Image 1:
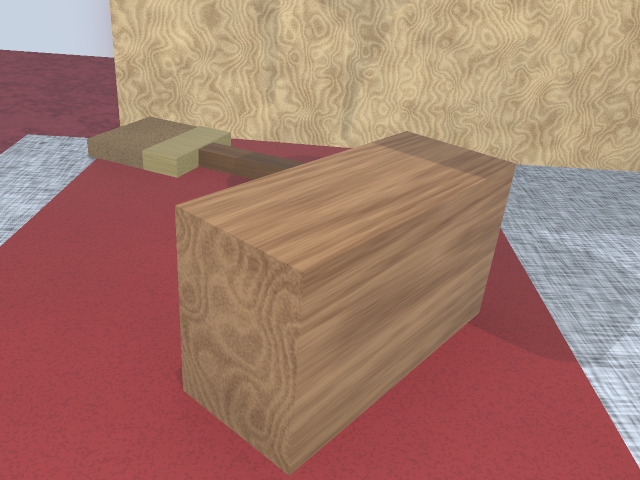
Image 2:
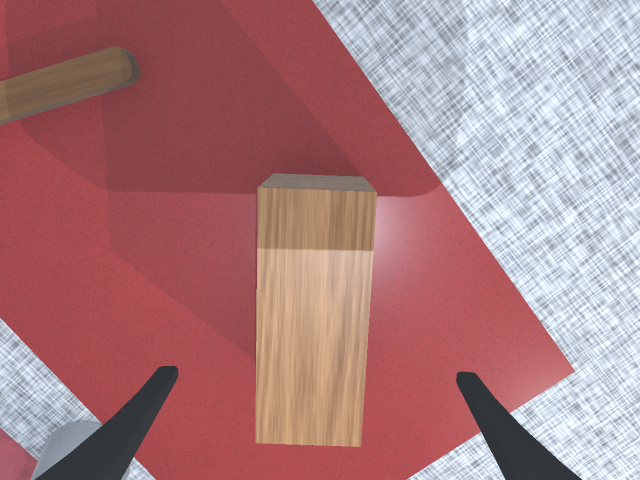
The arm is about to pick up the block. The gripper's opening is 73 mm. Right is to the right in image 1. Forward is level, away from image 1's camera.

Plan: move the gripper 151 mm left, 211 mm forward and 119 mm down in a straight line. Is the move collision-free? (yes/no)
yes
